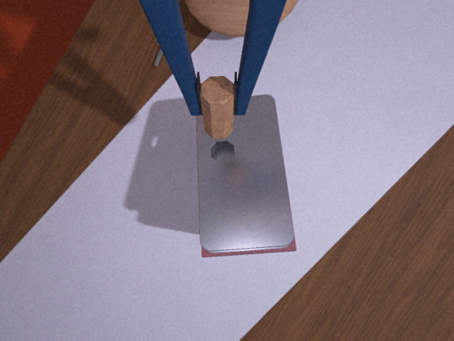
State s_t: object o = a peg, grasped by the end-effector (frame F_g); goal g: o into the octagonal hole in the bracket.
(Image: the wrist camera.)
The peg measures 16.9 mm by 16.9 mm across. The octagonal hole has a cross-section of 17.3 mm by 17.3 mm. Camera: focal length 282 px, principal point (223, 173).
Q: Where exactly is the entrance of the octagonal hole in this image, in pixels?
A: (222, 150)
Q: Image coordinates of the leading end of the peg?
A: (218, 127)
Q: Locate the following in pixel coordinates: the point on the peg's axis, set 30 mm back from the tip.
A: (217, 95)
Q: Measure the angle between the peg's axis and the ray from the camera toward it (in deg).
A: 32°
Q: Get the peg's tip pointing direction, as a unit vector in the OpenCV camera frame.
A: [0.01, 0.39, 0.92]
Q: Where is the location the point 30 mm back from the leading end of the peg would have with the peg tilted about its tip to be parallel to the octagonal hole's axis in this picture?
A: (211, 98)
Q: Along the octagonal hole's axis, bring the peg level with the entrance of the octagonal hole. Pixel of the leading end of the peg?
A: (224, 148)
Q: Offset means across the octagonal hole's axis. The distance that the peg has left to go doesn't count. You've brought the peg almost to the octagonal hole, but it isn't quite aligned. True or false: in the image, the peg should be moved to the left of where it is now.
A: True
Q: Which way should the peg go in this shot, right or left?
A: It should go left.
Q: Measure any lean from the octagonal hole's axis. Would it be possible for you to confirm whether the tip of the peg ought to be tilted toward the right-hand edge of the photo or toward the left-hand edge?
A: It ought to be tilted toward the right-hand edge.
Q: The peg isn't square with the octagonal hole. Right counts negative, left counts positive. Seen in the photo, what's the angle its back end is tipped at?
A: -7°
